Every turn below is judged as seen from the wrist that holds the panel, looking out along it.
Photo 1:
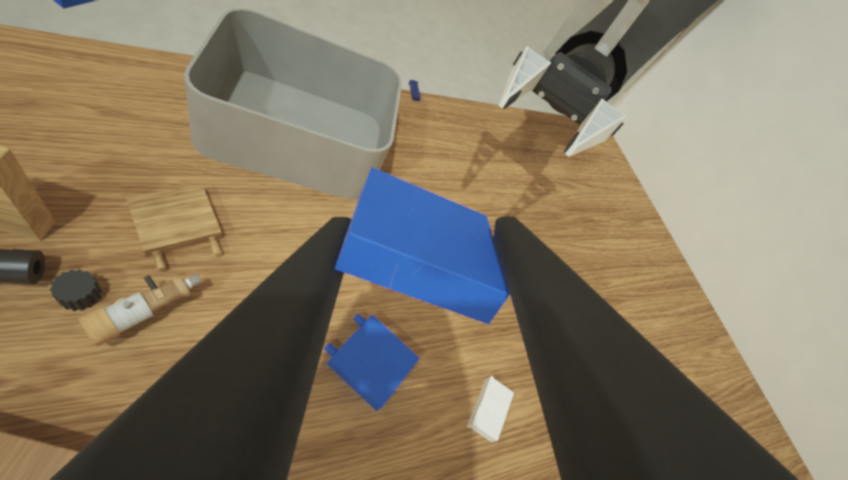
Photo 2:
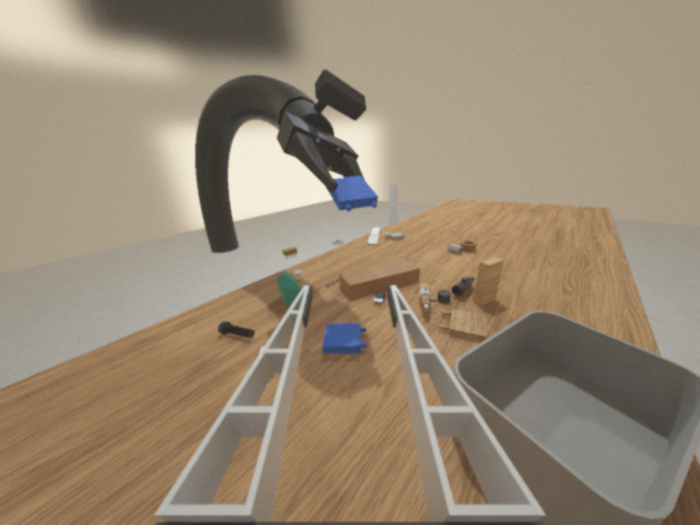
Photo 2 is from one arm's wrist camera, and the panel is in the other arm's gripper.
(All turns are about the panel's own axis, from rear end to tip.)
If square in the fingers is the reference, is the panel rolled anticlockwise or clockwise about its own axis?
Clockwise

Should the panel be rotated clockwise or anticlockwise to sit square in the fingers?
Anticlockwise
